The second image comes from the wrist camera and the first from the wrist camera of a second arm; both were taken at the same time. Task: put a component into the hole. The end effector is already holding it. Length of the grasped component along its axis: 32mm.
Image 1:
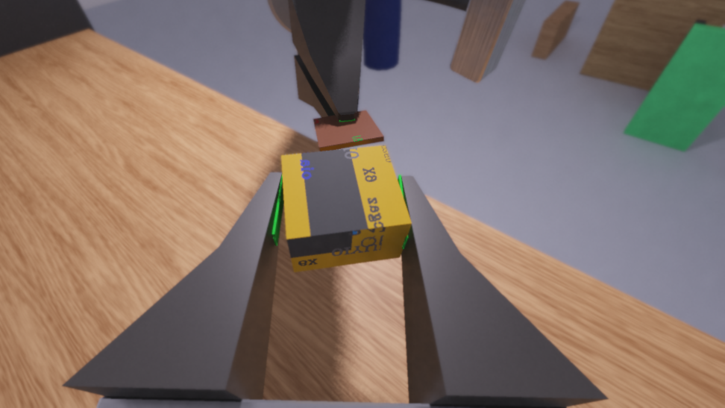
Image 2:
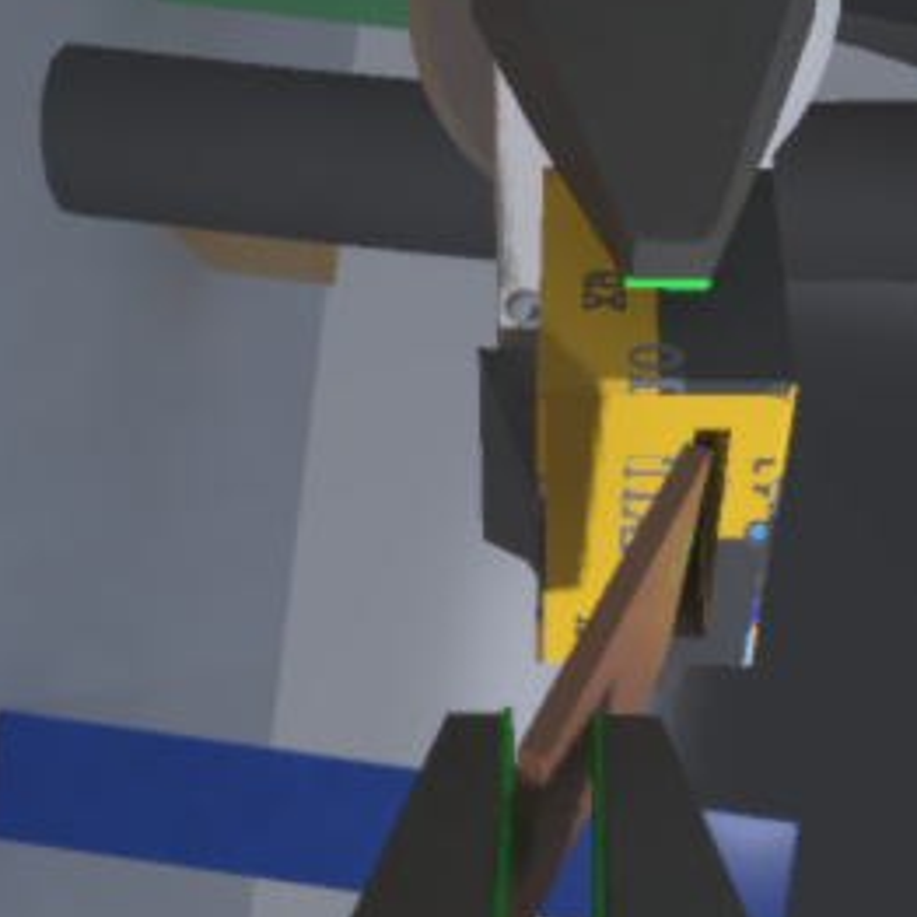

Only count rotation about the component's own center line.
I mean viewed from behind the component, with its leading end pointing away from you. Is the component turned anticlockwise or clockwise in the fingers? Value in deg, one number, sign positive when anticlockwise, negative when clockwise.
-5
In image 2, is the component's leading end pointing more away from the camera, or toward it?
Away
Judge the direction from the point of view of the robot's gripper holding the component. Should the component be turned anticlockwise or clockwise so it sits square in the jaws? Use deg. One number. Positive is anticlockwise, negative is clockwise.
5
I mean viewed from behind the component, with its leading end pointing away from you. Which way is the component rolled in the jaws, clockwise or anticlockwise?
Clockwise
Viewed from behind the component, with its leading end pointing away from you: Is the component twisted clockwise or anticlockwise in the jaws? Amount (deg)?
5° clockwise
